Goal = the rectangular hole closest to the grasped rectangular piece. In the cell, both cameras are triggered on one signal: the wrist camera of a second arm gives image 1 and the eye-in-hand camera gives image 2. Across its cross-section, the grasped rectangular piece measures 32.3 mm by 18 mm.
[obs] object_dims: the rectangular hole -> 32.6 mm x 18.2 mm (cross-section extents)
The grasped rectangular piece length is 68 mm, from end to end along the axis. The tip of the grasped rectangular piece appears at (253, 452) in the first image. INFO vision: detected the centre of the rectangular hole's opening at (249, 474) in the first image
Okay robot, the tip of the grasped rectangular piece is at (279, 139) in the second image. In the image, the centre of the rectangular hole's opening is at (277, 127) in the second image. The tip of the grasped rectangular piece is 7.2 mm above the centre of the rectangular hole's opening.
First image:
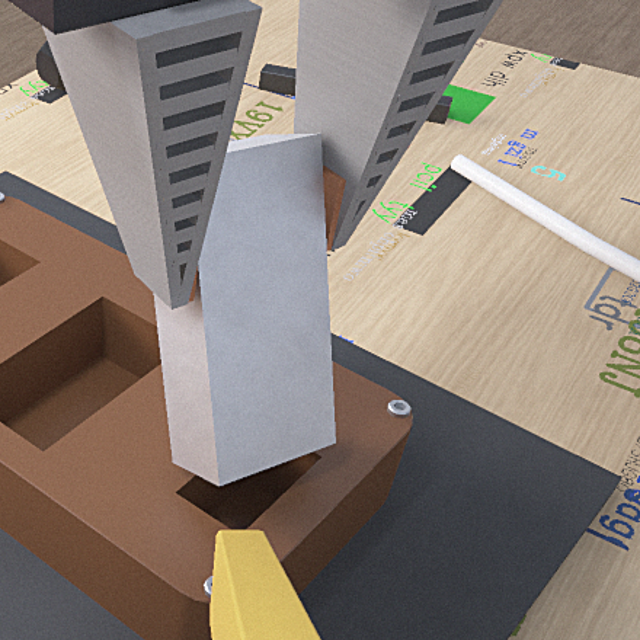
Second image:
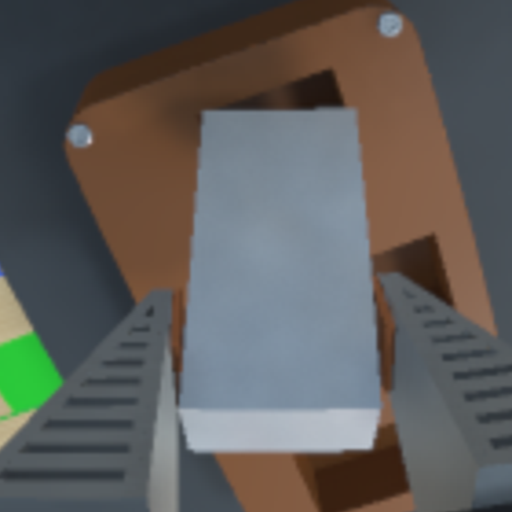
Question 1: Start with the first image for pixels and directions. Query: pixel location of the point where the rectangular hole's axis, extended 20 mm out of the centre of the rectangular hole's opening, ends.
(261, 412)
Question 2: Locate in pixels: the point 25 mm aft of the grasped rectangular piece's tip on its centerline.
(245, 347)
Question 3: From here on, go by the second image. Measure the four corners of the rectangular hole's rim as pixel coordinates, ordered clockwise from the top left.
(195, 115), (332, 66), (356, 138), (223, 185)
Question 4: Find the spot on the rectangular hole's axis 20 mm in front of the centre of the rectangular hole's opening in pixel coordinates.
(285, 162)
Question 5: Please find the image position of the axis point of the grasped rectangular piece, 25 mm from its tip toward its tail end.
(280, 231)
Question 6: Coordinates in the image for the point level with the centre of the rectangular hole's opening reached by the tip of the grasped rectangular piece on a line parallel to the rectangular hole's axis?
(277, 127)
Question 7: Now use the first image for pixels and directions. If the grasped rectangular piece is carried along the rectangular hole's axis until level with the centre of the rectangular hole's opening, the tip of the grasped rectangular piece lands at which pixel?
(249, 474)
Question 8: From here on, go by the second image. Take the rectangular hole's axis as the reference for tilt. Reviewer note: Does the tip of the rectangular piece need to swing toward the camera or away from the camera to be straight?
The tip needs to swing 24° away from the camera.
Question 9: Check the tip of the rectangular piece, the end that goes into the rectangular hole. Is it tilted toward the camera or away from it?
Toward the camera
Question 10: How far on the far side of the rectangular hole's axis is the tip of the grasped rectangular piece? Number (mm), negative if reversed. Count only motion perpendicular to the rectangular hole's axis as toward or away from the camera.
0.1
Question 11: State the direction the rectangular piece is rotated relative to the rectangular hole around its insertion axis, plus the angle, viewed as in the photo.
clockwise, 17°
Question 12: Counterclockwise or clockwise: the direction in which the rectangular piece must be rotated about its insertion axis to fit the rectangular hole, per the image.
counterclockwise
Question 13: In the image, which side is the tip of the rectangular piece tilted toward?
Right
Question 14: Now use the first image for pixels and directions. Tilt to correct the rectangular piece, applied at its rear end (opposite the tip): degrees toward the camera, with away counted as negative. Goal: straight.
22°
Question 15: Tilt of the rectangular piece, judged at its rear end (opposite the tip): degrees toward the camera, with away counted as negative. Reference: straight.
-22°
